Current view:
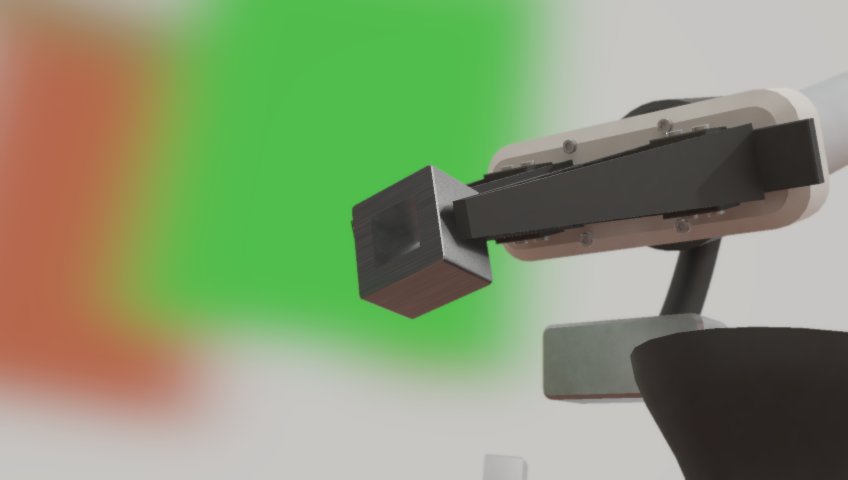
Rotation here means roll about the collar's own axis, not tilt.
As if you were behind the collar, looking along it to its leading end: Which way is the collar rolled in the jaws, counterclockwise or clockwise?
clockwise
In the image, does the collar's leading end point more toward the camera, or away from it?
toward
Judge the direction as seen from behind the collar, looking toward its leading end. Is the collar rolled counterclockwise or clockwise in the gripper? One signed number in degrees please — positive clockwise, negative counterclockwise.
16
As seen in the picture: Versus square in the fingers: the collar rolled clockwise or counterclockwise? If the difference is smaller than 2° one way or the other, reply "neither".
counterclockwise
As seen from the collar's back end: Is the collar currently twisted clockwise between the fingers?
yes
